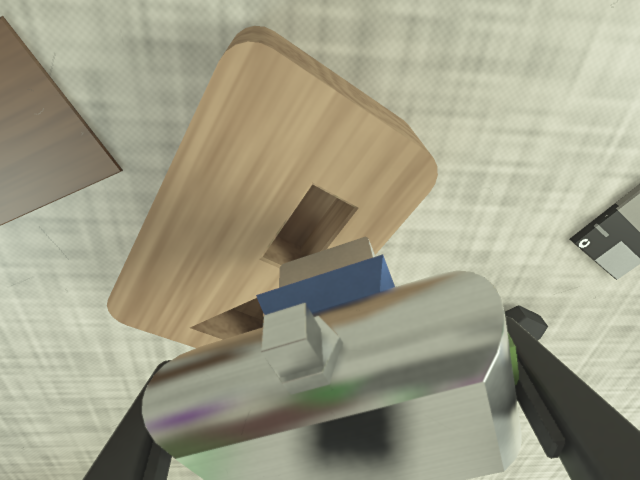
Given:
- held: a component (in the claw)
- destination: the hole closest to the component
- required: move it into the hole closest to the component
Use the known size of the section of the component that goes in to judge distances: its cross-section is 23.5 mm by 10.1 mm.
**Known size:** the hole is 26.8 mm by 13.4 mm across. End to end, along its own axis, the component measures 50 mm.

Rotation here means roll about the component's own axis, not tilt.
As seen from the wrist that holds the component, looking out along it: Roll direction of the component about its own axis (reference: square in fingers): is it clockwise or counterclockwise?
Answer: Counterclockwise
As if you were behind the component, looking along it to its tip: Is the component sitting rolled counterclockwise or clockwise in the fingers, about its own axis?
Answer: Counterclockwise
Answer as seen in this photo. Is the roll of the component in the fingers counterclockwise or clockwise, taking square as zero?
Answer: Counterclockwise
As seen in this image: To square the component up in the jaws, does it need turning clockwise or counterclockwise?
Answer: Clockwise
